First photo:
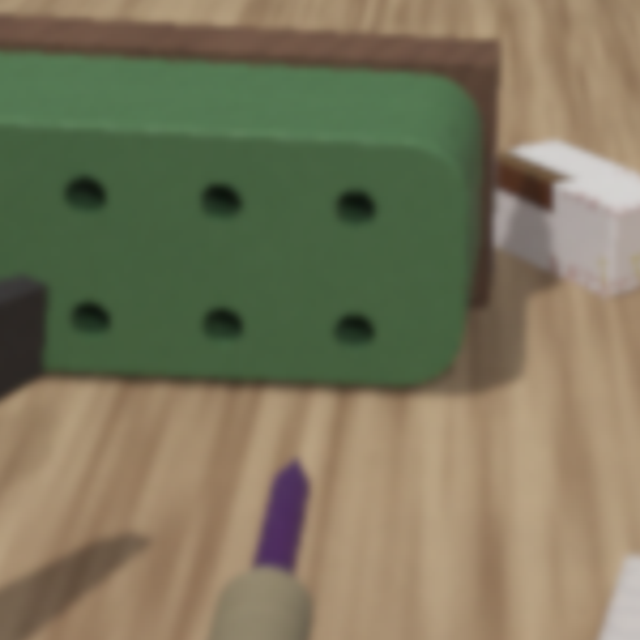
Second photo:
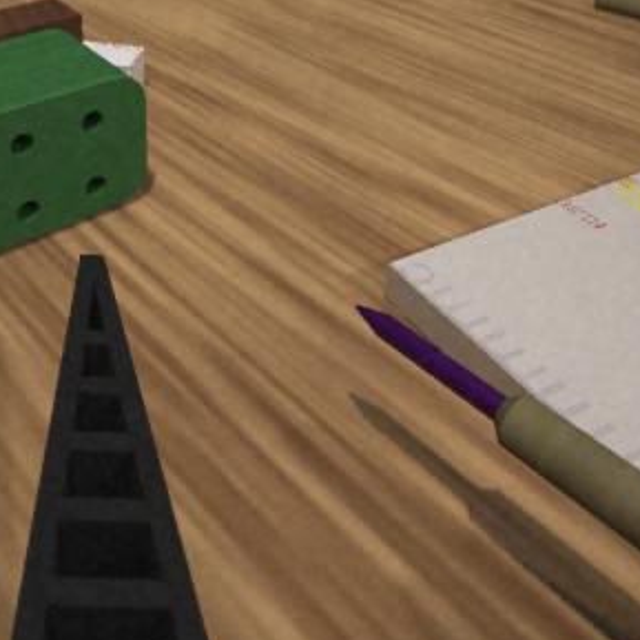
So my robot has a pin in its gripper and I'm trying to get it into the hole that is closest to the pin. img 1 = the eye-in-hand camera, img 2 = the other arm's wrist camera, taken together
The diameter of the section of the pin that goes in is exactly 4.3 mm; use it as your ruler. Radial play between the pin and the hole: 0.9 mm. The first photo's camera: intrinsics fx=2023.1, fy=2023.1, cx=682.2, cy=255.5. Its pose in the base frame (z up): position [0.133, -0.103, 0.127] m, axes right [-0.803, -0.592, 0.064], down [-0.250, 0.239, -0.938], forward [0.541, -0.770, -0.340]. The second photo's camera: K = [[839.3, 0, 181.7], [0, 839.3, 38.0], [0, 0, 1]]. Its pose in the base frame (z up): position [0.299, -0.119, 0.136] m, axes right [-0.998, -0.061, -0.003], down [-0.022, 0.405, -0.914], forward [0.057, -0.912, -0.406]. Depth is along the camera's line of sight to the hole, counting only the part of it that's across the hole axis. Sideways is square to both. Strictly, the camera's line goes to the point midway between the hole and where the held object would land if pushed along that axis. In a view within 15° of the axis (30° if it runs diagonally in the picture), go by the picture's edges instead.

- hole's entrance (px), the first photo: (355, 208)
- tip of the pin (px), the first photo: (297, 459)
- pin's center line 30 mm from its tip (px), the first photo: (266, 603)
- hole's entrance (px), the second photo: (92, 122)
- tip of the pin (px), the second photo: (356, 305)
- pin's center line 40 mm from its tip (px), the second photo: (569, 458)
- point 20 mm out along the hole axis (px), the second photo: (134, 156)
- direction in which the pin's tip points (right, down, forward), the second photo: [-0.61, -0.32, 0.72]
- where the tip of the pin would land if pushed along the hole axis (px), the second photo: (105, 110)
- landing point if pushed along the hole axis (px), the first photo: (382, 195)
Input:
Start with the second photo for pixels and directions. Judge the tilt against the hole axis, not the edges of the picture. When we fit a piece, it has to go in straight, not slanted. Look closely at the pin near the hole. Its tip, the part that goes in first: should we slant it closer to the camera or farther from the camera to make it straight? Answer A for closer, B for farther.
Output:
B
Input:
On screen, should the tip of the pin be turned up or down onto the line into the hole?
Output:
up
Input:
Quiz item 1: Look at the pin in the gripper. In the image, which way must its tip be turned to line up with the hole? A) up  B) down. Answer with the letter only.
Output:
A
